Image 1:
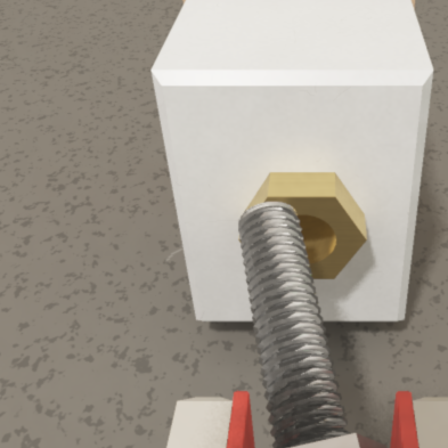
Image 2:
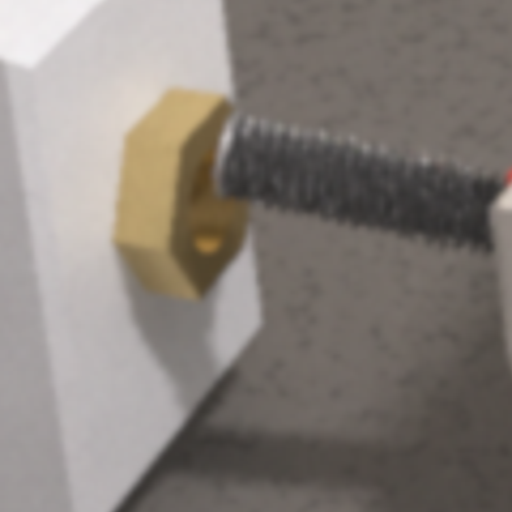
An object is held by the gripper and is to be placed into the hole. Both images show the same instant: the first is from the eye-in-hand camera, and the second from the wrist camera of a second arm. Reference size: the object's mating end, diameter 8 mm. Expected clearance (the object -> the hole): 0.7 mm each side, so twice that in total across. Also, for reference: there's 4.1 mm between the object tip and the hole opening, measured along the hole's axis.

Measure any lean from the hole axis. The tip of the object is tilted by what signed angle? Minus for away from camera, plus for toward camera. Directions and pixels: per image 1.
+12°
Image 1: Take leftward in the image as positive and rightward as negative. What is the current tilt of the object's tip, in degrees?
14°
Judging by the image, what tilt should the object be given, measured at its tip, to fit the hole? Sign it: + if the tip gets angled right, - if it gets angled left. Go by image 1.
14°
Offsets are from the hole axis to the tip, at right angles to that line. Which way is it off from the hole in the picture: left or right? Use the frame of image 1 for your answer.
Left
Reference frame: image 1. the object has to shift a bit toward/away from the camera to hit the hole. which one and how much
away, 7 mm
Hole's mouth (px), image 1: [302, 240]
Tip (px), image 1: [267, 219]
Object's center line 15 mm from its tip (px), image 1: [288, 324]
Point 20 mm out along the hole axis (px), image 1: [297, 359]
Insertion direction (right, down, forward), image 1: [0.00, -0.58, 0.81]
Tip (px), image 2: [224, 154]
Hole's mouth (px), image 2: [213, 197]
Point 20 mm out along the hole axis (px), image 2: [421, 229]
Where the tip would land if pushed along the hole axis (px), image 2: [182, 147]
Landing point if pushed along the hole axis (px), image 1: [269, 199]
